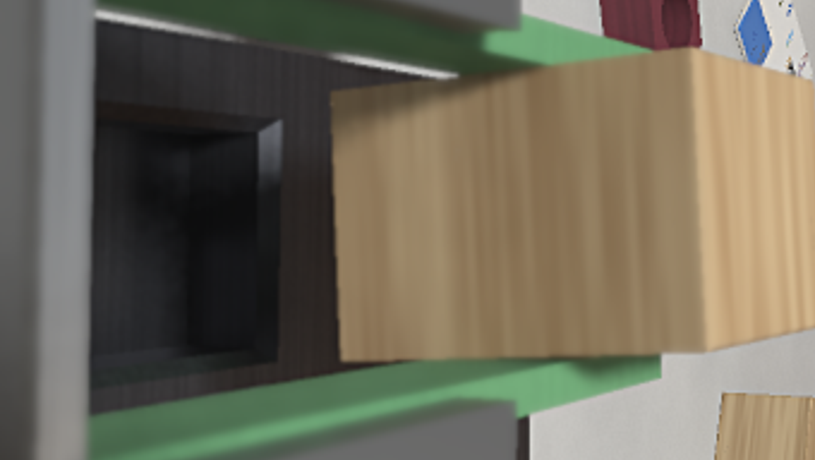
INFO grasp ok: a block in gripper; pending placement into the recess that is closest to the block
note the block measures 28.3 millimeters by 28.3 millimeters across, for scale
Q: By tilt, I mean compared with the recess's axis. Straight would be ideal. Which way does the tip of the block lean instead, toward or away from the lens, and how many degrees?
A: Away from the lens, 3°

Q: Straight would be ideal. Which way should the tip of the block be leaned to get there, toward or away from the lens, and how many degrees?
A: Toward the lens, 3°

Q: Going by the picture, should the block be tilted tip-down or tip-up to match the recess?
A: tip-up

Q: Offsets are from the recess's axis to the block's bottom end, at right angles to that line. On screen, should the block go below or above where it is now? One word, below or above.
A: below

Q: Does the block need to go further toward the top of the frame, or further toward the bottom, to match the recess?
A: Further toward the bottom
